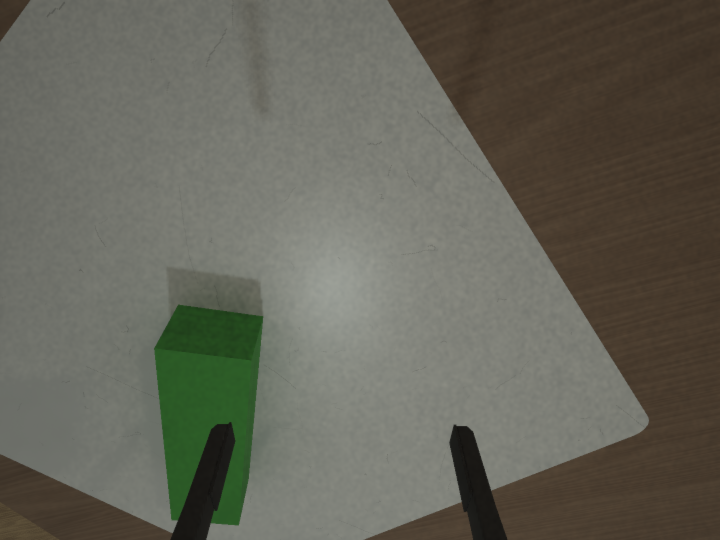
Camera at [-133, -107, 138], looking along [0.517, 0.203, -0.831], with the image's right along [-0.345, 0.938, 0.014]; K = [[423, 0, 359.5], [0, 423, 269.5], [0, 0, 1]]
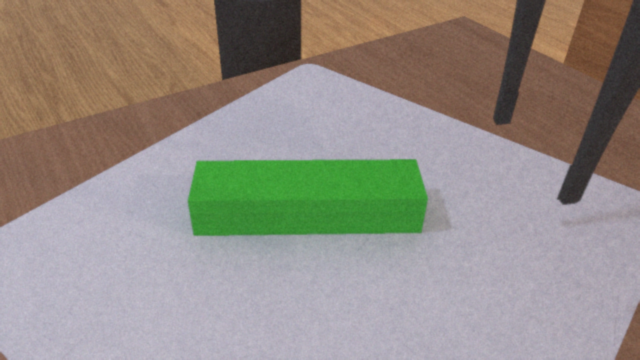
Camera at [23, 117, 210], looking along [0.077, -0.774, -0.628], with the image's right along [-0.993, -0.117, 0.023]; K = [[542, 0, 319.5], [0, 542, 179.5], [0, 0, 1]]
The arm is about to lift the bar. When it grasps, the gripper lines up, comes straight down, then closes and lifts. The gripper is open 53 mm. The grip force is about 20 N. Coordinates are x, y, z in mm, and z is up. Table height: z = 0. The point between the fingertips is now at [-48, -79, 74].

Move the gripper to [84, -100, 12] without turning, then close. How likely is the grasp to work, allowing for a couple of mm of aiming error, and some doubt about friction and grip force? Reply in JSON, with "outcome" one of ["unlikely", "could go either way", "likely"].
{"outcome": "likely"}
